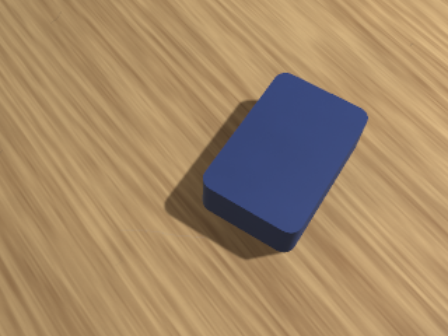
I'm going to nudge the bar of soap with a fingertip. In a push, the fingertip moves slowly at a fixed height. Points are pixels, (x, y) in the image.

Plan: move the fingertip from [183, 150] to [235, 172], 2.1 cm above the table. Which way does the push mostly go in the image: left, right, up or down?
right

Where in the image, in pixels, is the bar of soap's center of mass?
[284, 158]

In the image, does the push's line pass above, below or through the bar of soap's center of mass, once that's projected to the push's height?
Below it

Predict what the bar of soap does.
It slides, and turns counterclockwise by about 15° (seen from above).
